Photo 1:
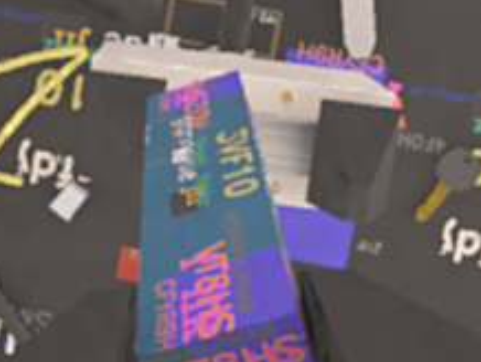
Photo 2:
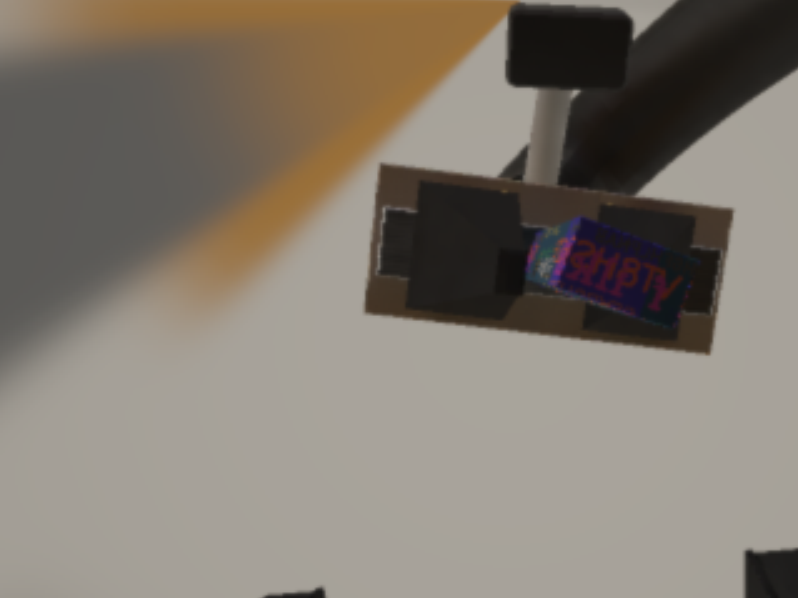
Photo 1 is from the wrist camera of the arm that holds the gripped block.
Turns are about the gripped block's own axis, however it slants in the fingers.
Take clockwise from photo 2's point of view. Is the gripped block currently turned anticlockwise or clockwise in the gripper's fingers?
Clockwise
